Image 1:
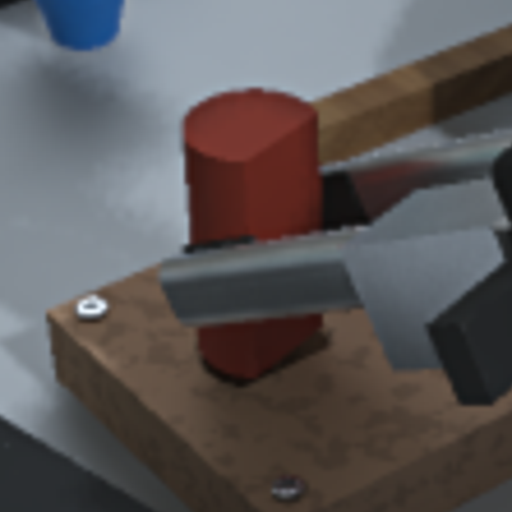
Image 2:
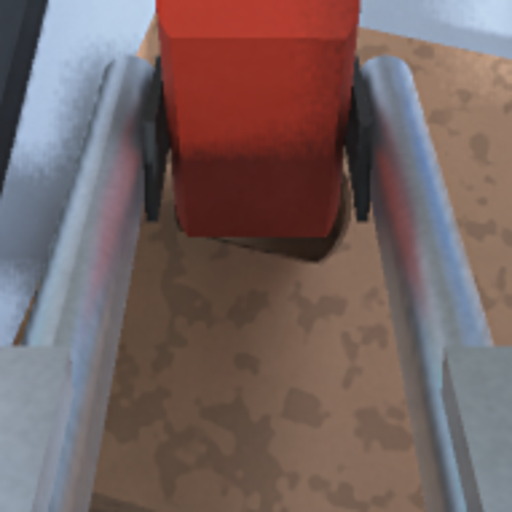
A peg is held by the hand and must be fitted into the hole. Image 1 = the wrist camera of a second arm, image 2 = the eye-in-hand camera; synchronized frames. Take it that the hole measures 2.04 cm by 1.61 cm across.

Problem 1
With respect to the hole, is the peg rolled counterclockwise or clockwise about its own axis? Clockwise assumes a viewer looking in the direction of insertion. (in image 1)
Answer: Counterclockwise
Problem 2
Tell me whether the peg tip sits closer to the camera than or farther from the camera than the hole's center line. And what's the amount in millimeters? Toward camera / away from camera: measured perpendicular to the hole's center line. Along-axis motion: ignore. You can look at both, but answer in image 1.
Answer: Closer, 1 mm
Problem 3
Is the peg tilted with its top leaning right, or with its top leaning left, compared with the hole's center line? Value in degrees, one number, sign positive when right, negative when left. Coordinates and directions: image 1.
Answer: 1
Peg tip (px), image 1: [261, 337]
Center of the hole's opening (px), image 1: [264, 345]
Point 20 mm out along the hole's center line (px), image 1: [257, 240]
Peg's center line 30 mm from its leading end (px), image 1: [253, 174]
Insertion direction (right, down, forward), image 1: [0.01, 0.76, 0.64]
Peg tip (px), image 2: [256, 192]
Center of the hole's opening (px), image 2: [263, 199]
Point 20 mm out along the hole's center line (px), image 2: [264, 106]
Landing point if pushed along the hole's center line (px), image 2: [256, 201]
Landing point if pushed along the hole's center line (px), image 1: [262, 348]
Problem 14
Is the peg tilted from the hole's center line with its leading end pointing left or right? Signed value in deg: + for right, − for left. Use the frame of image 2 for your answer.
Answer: 0
